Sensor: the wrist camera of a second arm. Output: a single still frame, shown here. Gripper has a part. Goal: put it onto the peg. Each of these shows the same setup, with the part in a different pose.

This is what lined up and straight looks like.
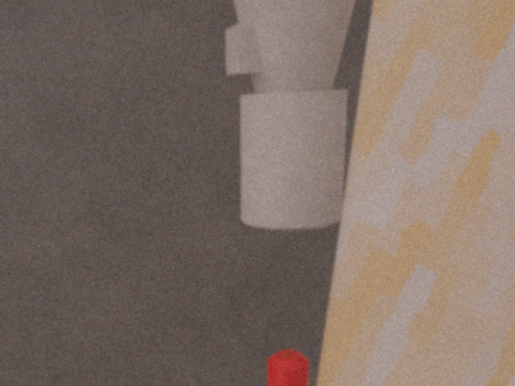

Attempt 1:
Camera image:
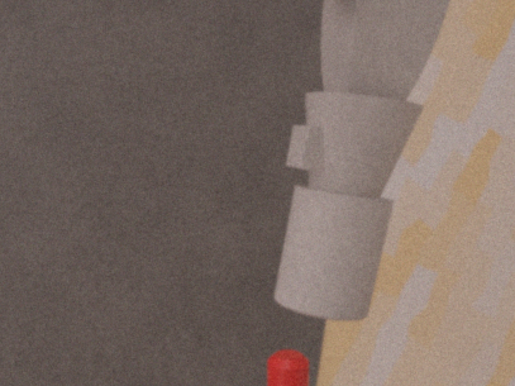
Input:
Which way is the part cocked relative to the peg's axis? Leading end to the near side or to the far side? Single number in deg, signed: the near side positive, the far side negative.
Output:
5.8
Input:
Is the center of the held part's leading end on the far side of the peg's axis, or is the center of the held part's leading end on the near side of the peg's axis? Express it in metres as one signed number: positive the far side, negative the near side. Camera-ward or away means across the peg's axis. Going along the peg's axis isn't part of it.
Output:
0.0023
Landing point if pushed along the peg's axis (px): [318, 349]
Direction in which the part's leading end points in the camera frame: [-0.13, 0.96, 0.25]

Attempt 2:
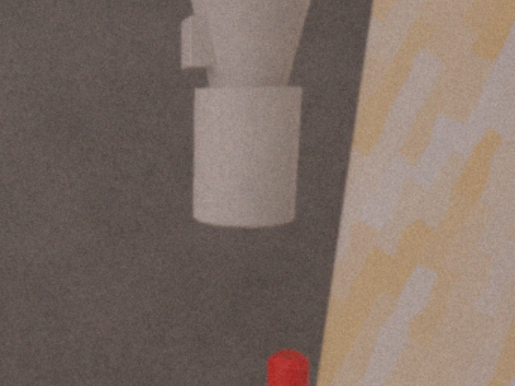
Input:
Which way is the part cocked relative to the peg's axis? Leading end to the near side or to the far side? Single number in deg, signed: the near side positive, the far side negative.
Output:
0.6
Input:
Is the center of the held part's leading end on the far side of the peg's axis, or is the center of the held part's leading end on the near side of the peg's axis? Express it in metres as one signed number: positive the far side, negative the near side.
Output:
-0.0018
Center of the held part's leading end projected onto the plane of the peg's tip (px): [244, 359]
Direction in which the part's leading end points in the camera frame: [0.01, 0.95, 0.30]

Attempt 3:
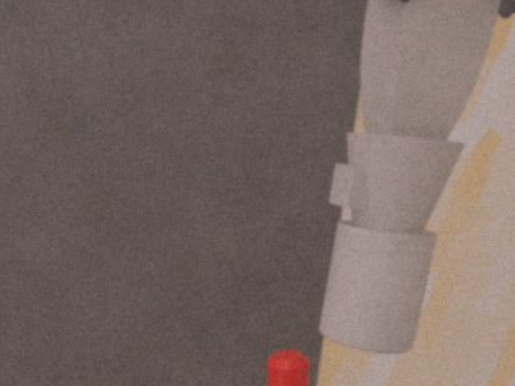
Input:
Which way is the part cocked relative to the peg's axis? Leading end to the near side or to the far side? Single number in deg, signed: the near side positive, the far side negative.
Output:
5.8
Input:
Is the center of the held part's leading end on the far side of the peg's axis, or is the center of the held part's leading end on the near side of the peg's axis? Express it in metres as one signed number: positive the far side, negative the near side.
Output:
0.0043
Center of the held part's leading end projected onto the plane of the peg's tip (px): [364, 346]
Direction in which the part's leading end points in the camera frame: [-0.10, 0.96, 0.25]

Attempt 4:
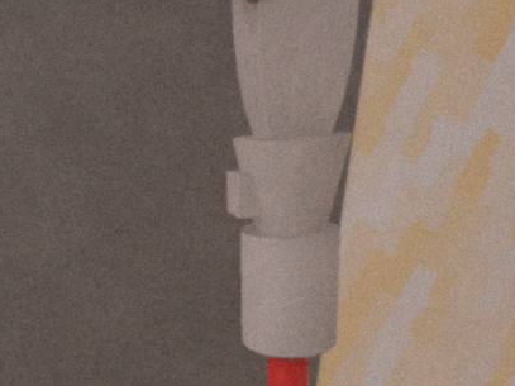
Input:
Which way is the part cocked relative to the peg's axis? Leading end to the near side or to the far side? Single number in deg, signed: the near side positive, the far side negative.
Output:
0.3
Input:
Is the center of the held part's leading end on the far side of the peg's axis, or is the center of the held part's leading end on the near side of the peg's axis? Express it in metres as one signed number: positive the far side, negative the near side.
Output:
0.0000
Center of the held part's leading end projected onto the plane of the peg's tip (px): [288, 354]
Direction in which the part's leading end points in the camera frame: [0.06, 0.95, 0.30]

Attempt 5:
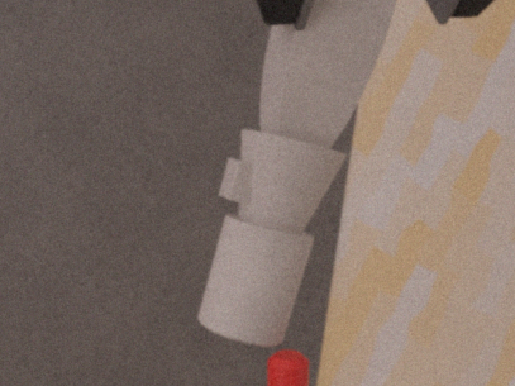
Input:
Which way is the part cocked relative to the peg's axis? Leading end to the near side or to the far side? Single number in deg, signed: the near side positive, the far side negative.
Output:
6.7
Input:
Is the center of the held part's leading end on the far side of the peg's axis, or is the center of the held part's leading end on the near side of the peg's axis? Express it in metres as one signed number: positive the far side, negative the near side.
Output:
0.0039
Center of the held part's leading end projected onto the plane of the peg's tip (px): [239, 342]
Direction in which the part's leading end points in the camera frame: [-0.24, 0.94, 0.24]

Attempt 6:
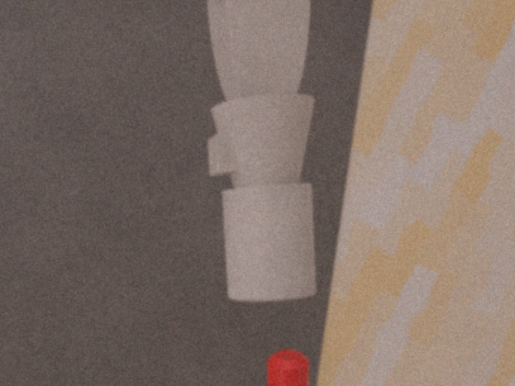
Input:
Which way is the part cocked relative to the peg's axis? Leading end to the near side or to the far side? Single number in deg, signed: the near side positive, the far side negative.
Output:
11.3
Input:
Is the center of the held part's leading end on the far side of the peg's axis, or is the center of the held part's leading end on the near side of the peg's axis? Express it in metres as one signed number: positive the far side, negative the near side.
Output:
0.0065
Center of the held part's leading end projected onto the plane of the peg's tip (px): [271, 335]
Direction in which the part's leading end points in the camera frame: [0.07, 0.99, 0.11]

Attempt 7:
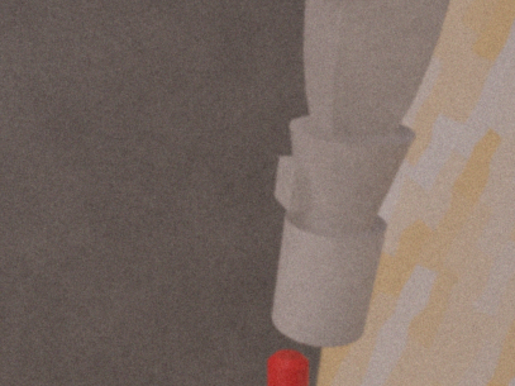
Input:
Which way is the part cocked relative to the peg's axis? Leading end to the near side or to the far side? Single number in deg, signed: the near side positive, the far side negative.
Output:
-10.4
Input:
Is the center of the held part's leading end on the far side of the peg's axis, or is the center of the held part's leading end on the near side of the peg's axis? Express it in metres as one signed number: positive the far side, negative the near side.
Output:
0.0034
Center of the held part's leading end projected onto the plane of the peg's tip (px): [316, 345]
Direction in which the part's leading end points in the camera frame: [-0.02, 0.87, 0.49]
